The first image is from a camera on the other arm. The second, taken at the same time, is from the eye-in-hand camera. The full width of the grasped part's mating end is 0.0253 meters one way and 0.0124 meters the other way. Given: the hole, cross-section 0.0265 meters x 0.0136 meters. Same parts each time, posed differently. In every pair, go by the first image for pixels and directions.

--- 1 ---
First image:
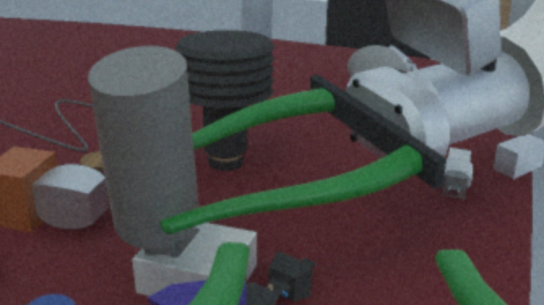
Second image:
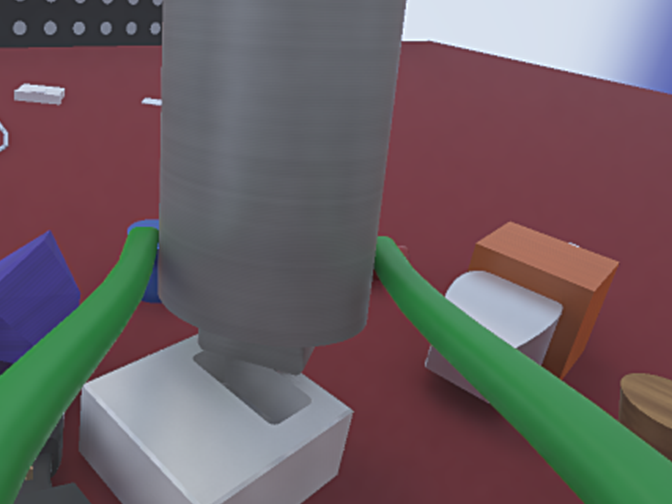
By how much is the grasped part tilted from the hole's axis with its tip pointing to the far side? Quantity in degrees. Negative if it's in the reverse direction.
5.8
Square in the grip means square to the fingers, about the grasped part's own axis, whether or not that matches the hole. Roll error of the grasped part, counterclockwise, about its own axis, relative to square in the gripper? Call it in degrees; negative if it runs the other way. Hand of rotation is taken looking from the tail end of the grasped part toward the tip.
-22.9
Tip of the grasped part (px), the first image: [159, 237]
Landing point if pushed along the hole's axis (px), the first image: [160, 242]
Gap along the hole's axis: 2.7 mm

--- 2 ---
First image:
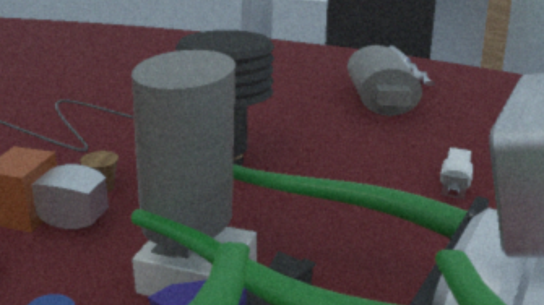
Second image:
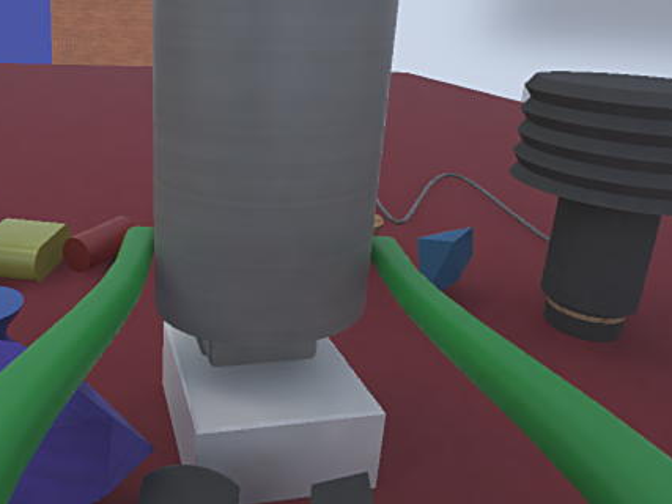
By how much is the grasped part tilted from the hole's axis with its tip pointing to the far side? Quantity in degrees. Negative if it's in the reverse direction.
2.3
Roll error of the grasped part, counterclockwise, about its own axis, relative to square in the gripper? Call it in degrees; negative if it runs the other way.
10.8
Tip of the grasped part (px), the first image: [188, 241]
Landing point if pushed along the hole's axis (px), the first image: [188, 242]
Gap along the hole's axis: 0.7 mm

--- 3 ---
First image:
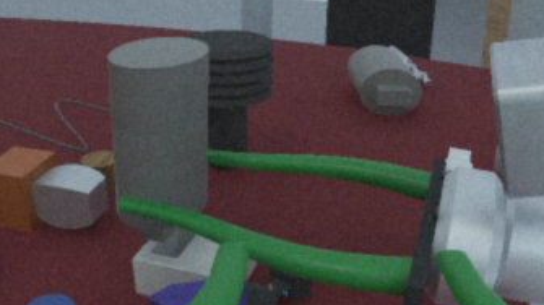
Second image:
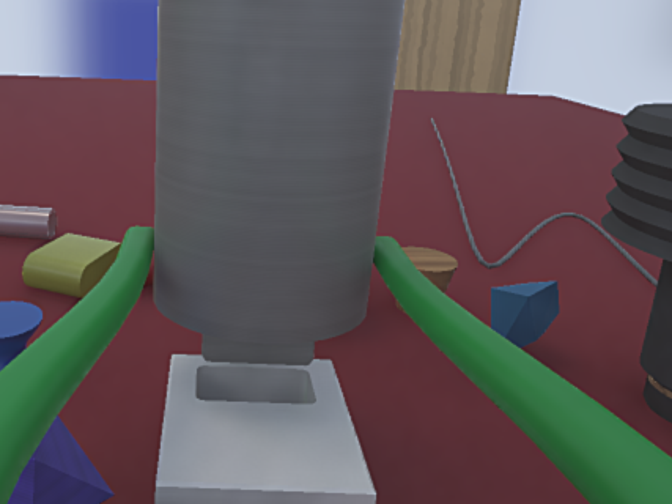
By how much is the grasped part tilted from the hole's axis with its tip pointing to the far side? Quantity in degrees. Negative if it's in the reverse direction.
0.3
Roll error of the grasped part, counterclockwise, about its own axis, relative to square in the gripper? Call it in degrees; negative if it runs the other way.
0.0
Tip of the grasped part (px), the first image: [163, 227]
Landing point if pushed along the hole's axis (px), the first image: [164, 237]
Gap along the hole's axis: 5.3 mm

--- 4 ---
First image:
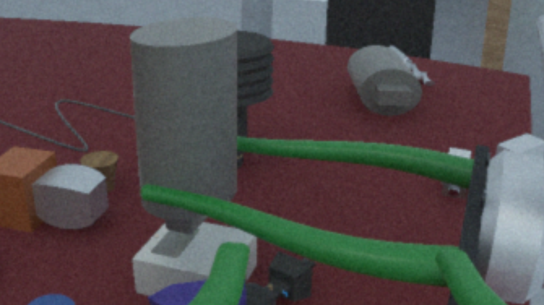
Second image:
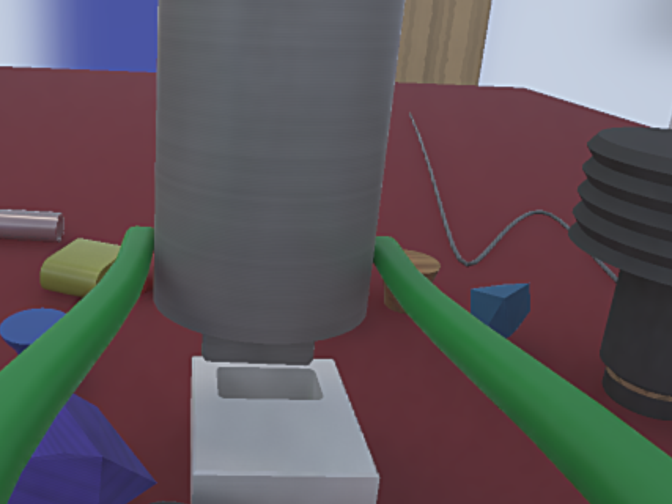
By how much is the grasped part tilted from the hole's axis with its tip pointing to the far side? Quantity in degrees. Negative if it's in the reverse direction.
0.0
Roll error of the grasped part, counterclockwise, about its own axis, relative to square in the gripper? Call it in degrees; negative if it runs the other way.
0.0
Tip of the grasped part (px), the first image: [191, 218]
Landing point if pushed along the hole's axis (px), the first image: [192, 251]
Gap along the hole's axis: 16.4 mm

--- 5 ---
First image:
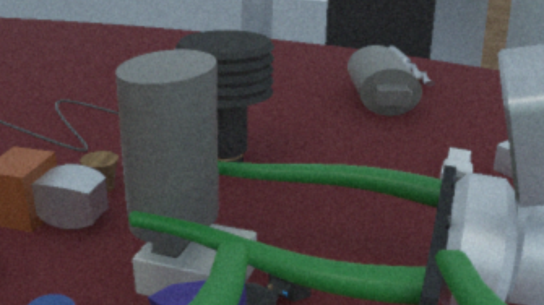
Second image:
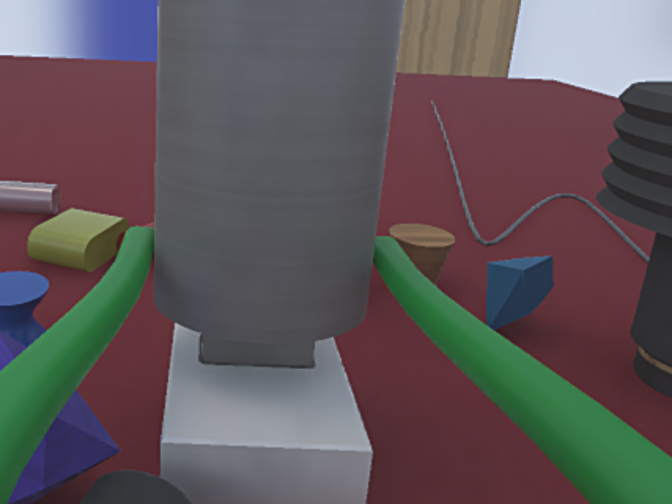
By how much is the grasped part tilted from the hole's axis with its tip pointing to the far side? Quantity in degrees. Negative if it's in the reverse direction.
0.0
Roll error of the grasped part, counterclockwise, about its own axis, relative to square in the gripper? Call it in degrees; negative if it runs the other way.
0.0
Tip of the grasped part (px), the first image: [175, 240]
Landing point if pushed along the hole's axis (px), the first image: [175, 240]
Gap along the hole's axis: 0.2 mm
